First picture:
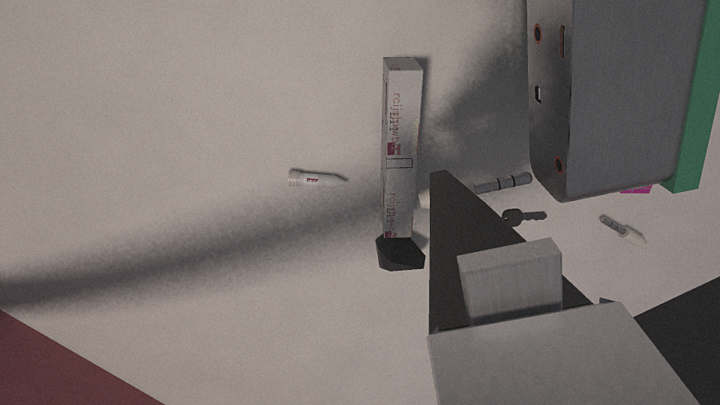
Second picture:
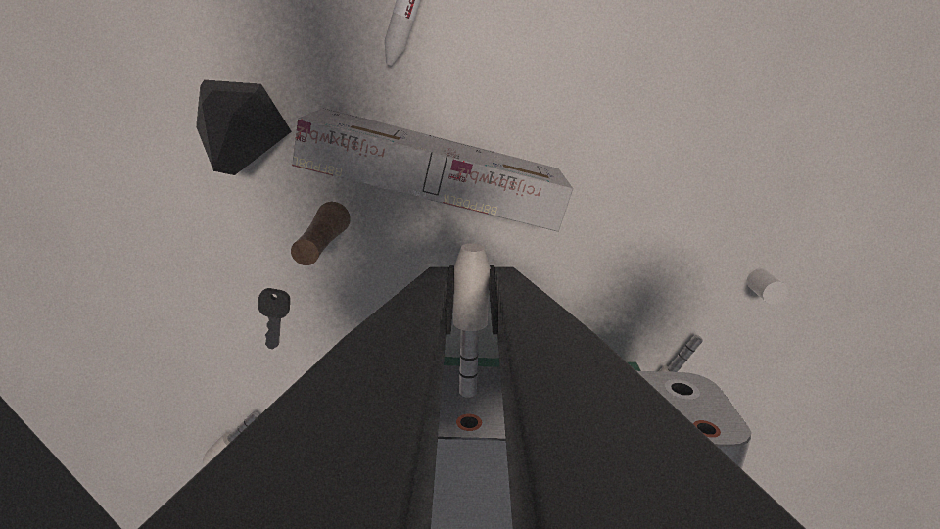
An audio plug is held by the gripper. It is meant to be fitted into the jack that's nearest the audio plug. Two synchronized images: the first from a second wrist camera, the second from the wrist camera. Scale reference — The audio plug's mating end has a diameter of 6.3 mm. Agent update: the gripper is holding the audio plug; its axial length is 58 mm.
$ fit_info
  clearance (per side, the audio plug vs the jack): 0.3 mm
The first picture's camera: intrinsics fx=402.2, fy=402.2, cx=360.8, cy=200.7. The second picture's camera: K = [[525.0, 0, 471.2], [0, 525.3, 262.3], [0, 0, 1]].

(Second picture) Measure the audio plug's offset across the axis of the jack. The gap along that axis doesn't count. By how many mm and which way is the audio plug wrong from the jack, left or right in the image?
0.9 mm left

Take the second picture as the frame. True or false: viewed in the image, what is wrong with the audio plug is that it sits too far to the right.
False

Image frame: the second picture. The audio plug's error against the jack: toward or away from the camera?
Toward

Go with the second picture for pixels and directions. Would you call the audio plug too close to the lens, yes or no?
Yes
